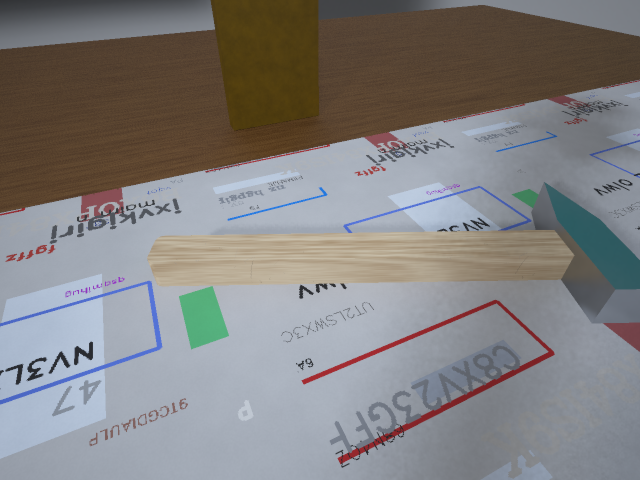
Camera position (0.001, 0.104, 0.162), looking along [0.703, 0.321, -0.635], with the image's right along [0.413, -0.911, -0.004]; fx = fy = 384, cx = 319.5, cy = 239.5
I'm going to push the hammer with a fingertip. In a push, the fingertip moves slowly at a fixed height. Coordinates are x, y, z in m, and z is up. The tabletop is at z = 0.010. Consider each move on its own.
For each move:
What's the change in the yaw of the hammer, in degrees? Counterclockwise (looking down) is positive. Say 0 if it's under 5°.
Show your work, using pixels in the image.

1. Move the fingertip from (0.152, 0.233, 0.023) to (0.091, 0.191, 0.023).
Center of mass: (553, 254)
Path: (231, 217) to (231, 309)
Looking along the push, its line passes 0.174 m right of the center of mass.
Pushing on the right turns it counterclockwise.
Answer: 19

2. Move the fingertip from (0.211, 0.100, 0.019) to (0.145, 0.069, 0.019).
Center of mass: (553, 254)
Path: (467, 222) to (516, 316)
Looking along the push, its line passes 0.036 m right of the center of mass.
Pushing on the right turns it counterclockwise.
Answer: 53
